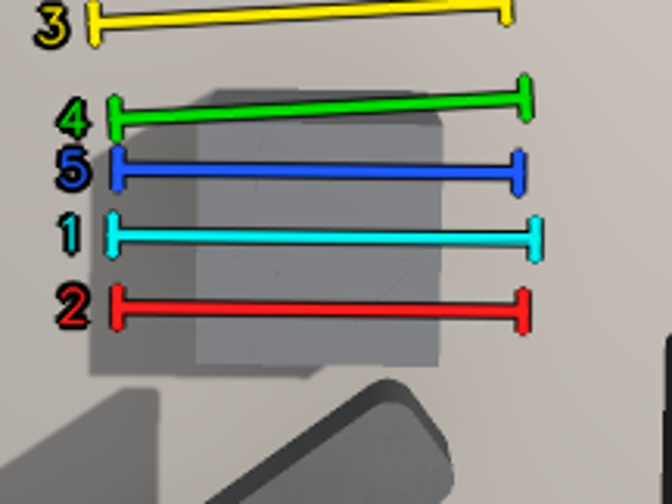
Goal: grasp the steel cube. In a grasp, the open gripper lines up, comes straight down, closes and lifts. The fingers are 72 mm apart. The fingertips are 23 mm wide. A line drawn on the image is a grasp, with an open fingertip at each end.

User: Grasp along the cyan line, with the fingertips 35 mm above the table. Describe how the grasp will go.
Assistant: It's held firmly, and lifts cleanly.
